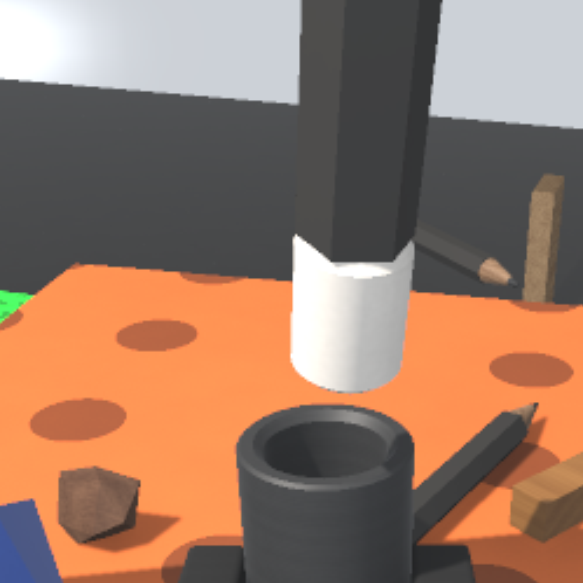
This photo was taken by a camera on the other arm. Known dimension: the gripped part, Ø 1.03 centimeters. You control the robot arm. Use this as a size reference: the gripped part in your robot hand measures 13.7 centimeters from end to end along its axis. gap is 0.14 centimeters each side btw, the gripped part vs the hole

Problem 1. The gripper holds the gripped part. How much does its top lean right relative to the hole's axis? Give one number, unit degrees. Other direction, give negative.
4
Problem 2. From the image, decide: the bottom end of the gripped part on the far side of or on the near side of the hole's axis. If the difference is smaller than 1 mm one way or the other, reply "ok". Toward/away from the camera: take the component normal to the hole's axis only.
near side
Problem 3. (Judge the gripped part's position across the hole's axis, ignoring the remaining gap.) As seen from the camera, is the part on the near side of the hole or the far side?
near
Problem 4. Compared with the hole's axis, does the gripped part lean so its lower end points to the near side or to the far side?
far side
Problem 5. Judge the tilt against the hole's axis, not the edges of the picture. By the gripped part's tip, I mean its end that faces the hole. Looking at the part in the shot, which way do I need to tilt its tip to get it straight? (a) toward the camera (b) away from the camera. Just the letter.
a
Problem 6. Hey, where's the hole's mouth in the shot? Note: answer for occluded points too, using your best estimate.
(325, 441)
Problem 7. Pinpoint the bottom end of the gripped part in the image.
(345, 366)
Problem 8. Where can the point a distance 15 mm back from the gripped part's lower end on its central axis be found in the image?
(356, 220)
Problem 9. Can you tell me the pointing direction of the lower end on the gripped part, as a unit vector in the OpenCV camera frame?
[-0.10, 0.71, 0.70]
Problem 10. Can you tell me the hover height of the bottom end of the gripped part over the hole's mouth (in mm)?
11.5
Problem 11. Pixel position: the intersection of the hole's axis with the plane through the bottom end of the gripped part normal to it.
(322, 338)
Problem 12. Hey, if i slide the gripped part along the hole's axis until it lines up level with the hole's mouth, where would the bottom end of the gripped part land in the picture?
(347, 473)
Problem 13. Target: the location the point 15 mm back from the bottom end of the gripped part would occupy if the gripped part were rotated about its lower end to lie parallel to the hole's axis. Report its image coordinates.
(343, 205)
